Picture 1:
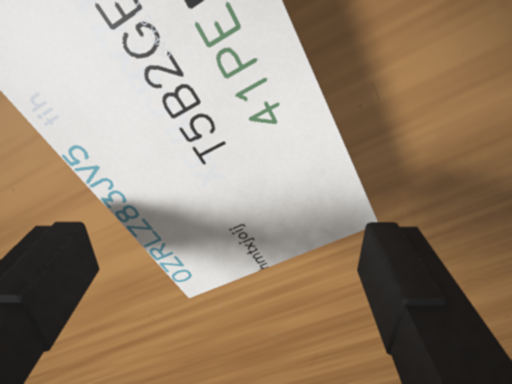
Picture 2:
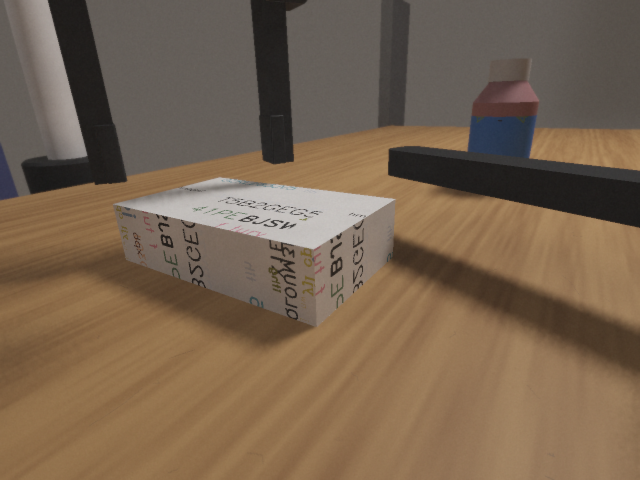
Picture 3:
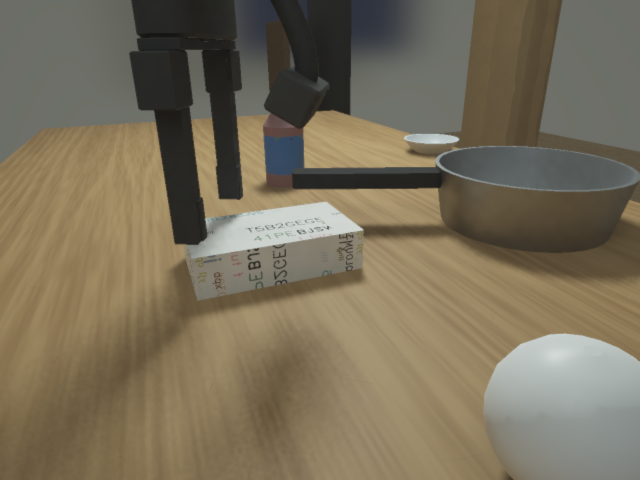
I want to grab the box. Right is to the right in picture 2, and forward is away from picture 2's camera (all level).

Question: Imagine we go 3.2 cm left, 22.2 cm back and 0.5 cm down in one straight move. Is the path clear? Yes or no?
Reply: No
